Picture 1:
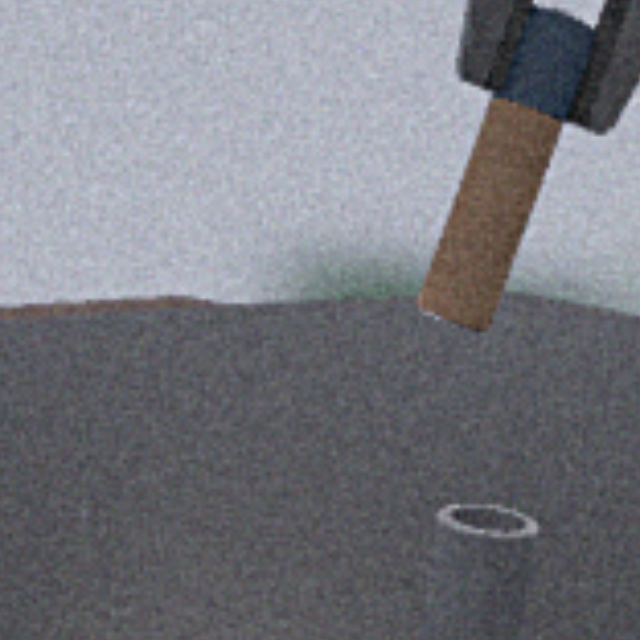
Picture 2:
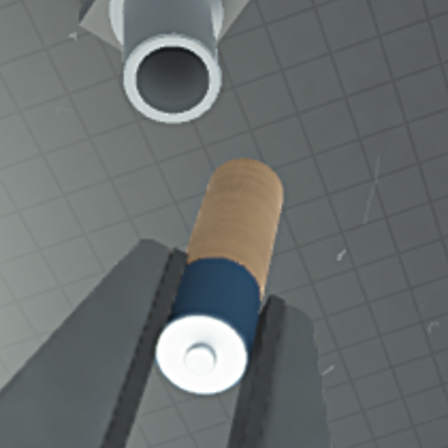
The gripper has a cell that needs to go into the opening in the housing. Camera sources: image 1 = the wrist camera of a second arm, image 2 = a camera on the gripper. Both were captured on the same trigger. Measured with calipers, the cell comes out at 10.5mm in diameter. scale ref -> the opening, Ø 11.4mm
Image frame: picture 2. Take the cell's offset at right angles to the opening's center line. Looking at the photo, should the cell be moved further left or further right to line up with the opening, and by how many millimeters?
Further left, 8 mm
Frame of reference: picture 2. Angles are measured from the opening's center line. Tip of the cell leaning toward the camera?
No
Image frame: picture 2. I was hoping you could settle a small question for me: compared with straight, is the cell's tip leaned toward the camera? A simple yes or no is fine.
No
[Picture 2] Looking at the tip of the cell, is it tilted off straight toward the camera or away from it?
Away
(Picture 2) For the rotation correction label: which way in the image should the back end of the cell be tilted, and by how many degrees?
Right, 10°
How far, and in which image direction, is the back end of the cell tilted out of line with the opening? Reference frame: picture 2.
10° to the left
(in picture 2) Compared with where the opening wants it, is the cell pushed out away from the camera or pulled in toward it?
Pushed out
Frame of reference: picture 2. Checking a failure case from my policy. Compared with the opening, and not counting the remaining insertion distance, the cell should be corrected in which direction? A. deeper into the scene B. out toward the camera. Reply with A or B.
B
